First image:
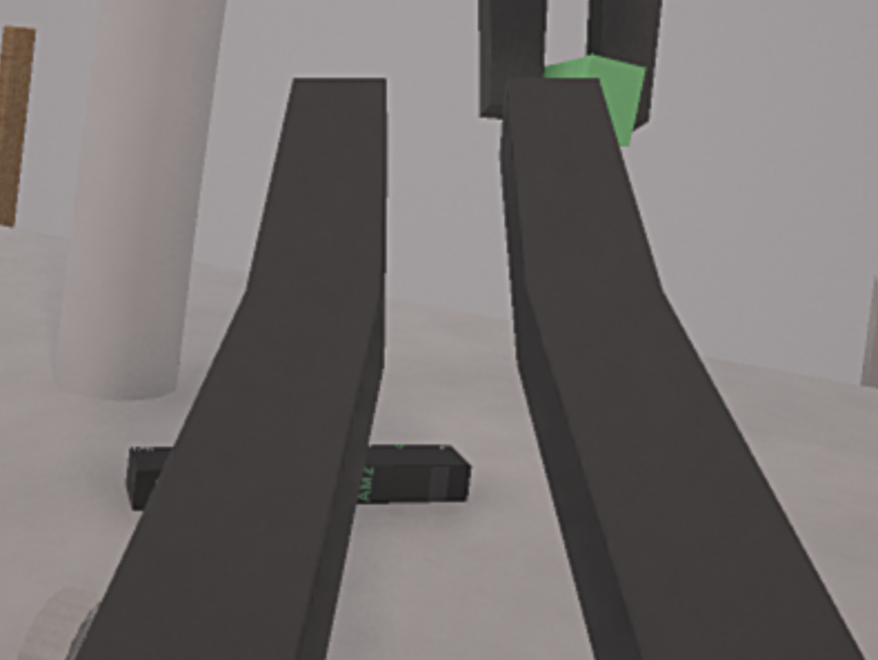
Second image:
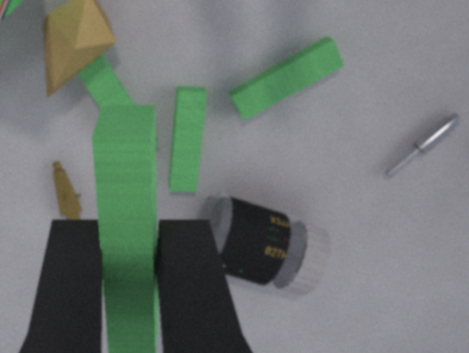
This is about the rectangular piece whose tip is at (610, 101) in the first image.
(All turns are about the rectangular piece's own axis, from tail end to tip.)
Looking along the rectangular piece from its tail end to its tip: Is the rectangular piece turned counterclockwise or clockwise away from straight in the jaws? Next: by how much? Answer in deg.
Counterclockwise, 7°
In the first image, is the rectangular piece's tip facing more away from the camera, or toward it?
Toward
